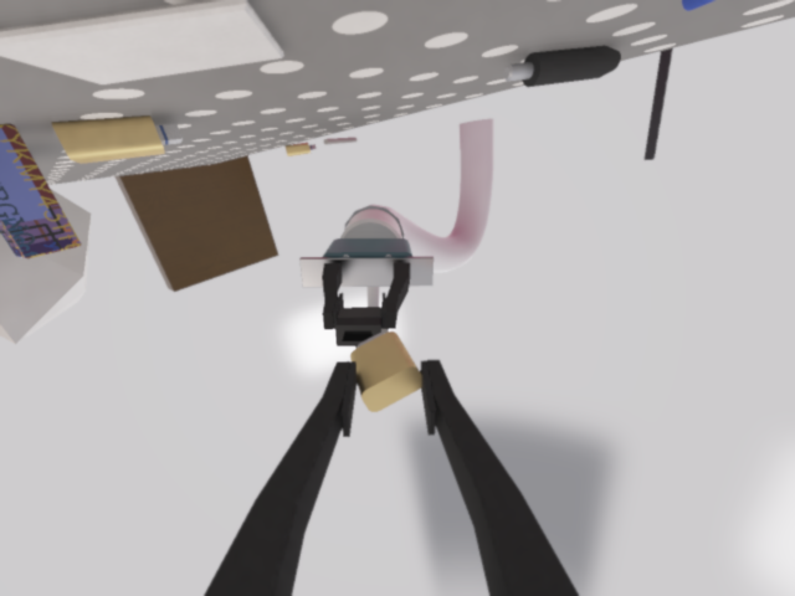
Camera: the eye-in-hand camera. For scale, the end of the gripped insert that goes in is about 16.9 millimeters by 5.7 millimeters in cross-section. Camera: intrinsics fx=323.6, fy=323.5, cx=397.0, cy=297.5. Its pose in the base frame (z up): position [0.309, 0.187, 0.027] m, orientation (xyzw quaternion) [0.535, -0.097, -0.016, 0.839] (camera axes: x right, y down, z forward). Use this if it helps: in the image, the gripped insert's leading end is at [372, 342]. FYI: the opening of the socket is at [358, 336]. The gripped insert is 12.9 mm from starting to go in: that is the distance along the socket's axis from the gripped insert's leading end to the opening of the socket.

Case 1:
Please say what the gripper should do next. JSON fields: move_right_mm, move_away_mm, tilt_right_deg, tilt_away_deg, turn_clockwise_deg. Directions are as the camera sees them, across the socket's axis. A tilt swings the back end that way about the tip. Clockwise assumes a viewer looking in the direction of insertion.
{"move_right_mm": -7.7, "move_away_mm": 5.0, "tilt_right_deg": -15, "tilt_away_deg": 2, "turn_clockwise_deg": 23}
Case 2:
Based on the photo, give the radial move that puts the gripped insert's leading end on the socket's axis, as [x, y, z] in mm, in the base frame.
[-8.7, 1.5, 2.6]
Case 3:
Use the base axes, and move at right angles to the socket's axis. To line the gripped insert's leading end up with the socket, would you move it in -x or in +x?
-x
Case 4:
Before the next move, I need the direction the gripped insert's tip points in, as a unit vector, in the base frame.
[-0.41, -0.91, -0.02]
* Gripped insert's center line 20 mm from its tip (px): [382, 364]
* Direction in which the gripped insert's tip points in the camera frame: [-0.28, -0.38, 0.88]
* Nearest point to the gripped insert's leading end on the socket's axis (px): [356, 349]
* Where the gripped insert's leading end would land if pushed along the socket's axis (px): [373, 329]
